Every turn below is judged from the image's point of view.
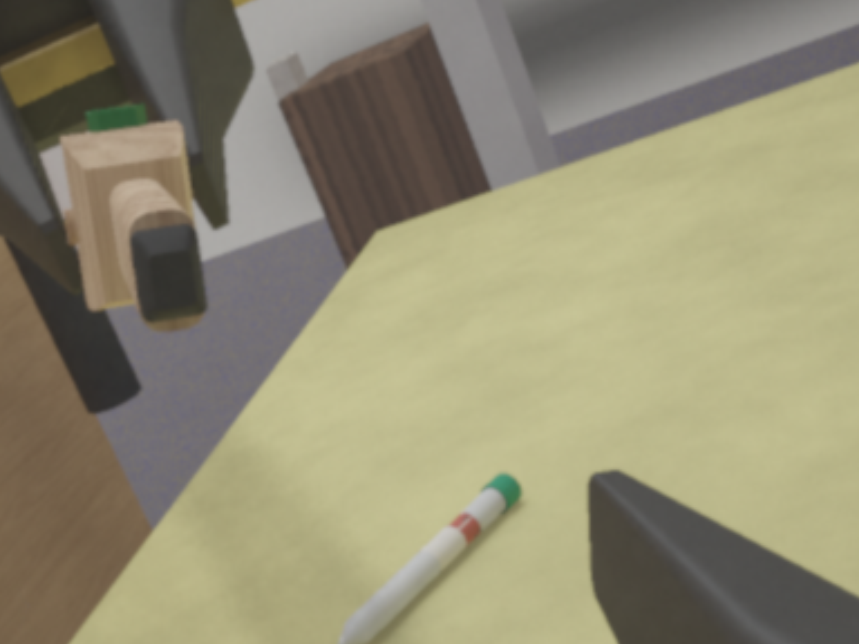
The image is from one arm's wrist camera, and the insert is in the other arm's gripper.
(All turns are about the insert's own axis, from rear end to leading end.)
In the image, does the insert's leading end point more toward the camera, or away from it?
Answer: toward
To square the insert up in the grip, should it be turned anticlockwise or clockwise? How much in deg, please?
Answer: 16.1° anticlockwise
